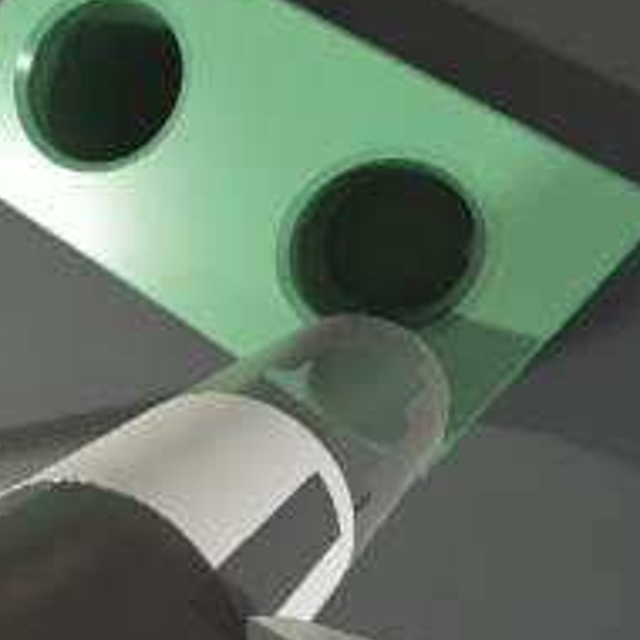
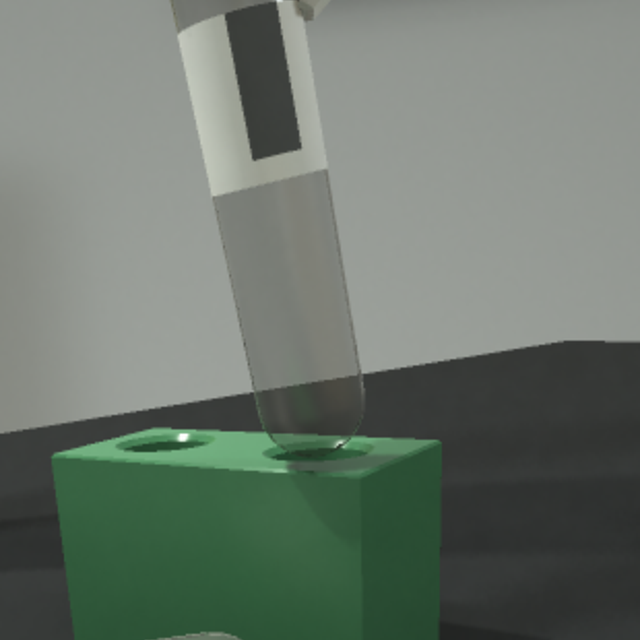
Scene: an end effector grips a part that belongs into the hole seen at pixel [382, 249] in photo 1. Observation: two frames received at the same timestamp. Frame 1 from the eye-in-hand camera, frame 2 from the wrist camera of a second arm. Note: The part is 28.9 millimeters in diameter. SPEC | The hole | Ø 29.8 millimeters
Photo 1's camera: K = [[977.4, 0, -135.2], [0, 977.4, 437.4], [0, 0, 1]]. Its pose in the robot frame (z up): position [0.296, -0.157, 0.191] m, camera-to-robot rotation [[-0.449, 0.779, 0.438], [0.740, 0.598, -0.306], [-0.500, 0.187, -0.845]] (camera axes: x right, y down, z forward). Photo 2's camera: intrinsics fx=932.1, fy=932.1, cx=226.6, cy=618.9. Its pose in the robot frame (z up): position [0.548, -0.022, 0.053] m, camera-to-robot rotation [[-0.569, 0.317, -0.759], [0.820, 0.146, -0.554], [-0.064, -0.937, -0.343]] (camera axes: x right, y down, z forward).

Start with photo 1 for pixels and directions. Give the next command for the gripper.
Swing the part's rear end 9° to the right and 5° toward the top of the picture, pivoting on its tip. Shift the part 23 mm toward the top of the picture. Then slide it straight in.
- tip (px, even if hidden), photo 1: [366, 386]
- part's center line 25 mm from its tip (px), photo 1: [325, 421]
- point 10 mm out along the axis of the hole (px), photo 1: [379, 251]
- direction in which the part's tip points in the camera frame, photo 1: [0.63, -0.25, 0.74]
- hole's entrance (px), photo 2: [318, 450]
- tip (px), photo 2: [320, 453]
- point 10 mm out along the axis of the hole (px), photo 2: [317, 416]
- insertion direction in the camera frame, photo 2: [0.06, 0.94, 0.34]
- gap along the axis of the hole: 3 mm
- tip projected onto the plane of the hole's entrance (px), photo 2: [320, 465]
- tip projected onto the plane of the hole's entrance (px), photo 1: [367, 383]
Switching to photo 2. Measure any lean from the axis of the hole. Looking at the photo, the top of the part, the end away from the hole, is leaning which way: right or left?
left
